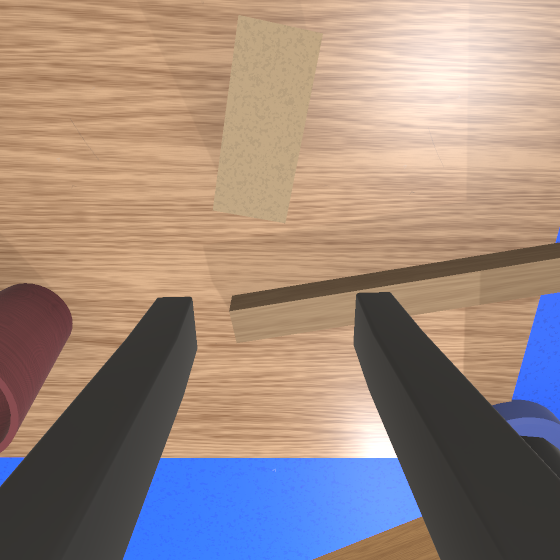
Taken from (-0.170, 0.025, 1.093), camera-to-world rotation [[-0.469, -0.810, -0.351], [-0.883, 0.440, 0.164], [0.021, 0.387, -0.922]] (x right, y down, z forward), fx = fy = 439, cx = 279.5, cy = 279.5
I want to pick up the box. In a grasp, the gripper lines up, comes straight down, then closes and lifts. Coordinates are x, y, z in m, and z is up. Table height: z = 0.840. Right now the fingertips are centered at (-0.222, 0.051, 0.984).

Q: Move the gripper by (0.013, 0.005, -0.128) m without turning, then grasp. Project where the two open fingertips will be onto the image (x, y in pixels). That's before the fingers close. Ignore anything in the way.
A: (211, 195) and (294, 193)

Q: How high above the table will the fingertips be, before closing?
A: 0.015 m

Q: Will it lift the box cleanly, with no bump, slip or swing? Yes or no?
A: Yes
